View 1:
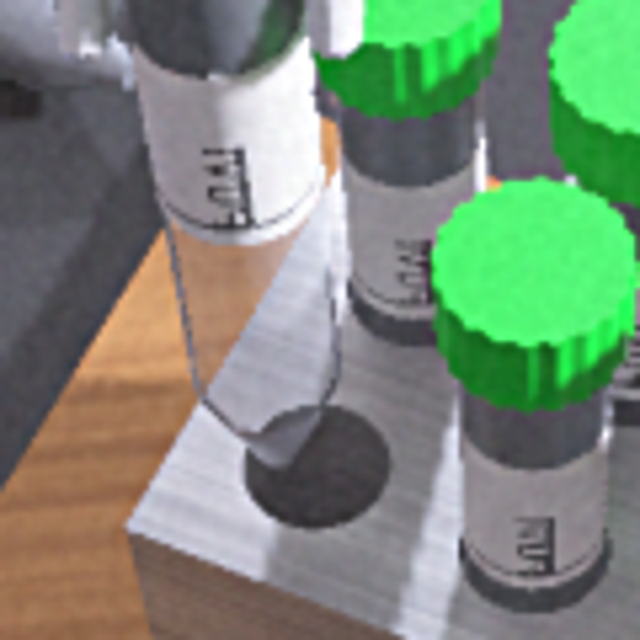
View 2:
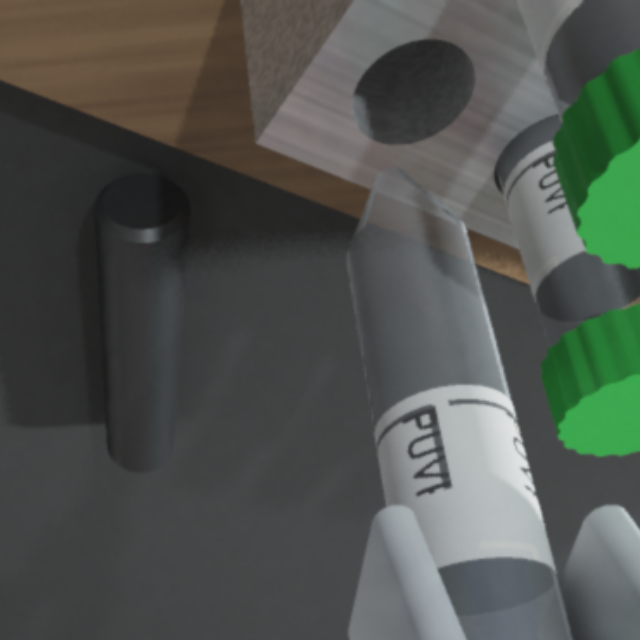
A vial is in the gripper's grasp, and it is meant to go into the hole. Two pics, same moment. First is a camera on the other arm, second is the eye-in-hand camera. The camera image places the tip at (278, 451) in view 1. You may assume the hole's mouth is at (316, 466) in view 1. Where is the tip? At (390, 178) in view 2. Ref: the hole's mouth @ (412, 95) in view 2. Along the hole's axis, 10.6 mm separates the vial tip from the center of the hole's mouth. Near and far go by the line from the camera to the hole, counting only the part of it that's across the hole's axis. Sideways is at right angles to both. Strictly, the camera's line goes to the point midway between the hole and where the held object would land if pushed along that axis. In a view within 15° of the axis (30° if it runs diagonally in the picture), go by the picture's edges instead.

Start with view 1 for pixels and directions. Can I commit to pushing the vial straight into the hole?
No. Move the vial 4 mm to the right and 5 mm further from the camera. Then slide it straight in.
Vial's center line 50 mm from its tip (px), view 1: (230, 122)
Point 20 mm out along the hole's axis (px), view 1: (302, 353)
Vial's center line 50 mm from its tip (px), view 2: (453, 477)
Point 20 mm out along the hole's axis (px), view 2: (436, 193)
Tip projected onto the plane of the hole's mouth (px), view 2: (380, 128)
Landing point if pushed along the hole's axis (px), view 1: (286, 508)
